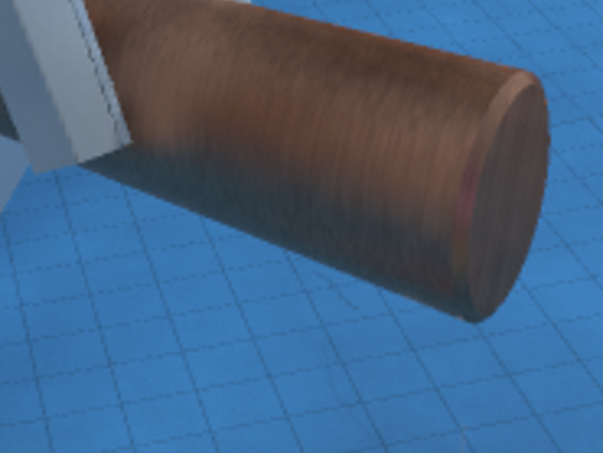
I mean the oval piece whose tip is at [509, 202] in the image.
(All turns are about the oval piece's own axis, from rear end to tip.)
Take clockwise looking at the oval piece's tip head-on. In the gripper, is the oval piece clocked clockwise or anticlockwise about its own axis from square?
clockwise

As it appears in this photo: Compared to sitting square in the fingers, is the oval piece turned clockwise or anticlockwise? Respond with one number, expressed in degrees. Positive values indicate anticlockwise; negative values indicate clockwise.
-21

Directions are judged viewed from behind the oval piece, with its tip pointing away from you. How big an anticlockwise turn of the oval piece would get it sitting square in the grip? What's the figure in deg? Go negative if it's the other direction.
-21

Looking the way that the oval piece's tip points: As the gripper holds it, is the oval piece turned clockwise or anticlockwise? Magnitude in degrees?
21° anticlockwise
